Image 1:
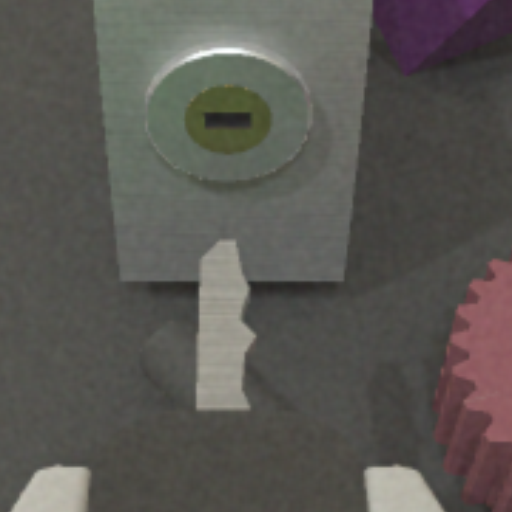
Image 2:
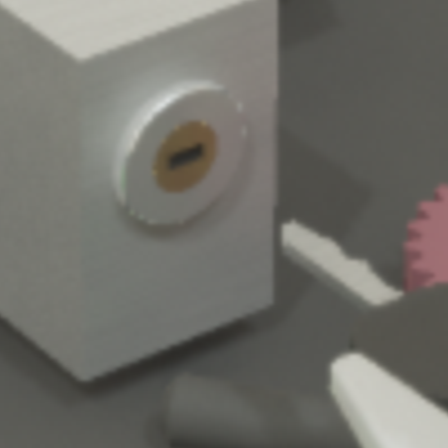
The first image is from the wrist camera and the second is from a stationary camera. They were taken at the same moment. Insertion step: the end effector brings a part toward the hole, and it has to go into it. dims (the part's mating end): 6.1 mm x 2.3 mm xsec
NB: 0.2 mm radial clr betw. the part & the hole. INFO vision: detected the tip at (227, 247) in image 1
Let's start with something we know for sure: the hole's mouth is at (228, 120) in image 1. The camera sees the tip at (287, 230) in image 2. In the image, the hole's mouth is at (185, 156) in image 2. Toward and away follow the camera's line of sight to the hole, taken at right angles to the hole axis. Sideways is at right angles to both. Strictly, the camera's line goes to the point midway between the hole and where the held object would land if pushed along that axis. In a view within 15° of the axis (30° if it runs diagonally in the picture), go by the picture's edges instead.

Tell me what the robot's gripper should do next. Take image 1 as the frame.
It's lined up and straight, so slide it straight in.
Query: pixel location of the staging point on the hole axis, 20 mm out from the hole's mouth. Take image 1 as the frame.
(228, 218)
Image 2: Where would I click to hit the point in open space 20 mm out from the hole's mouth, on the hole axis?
(266, 215)
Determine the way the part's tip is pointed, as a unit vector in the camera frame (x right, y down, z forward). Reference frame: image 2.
[-0.56, -0.41, 0.72]
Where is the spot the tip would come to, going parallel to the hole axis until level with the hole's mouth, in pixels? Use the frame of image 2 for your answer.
(185, 156)
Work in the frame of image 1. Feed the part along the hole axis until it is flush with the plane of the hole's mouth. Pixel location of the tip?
(227, 119)
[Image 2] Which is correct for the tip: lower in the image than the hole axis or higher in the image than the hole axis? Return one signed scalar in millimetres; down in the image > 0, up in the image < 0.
0.0
